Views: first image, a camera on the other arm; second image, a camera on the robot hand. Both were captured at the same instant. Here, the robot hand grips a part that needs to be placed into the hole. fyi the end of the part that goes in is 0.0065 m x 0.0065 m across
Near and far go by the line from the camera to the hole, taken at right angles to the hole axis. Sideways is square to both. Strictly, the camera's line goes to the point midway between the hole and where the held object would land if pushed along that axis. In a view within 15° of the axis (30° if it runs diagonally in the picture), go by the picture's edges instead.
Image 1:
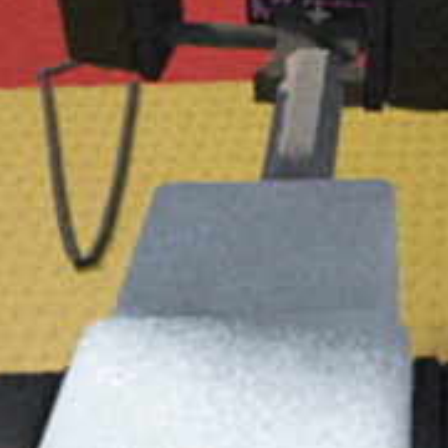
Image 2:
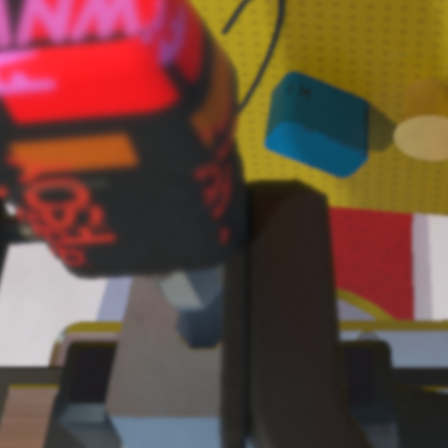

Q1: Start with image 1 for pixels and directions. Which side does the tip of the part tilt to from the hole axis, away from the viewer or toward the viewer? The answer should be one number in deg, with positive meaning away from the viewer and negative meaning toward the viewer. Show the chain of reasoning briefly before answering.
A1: Tip at (295, 191)
20 mm back along its center line: (321, 27)
If it were straight, that would be at (318, 55)
The difference has a component of 30.1 px toward the viewer
At about 7.3 px/mm, that's 30.1 / 7.3 = 4.1 mm
Its rear end leans asin(4.1 / 20) = 12° that way, so its tip points away from the viewer
=> 12
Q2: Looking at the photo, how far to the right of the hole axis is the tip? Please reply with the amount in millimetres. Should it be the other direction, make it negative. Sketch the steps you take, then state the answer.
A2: Tip at (295, 191), hole at (283, 265)
Gap along the axis ≈ 8.2 mm
Pushed straight in, it lands at (283, 265)
Its miss has a component of 0.1 px to the left
Scale that way ≈ 11.84 px/mm
Offset = 0.1 / 11.84 = 0.0 mm
=> 0.0
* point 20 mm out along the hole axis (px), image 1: (310, 106)
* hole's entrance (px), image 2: (206, 314)
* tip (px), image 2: (193, 277)
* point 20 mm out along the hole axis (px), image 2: (173, 215)
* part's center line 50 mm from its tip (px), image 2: (61, 36)
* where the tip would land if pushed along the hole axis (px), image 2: (205, 315)
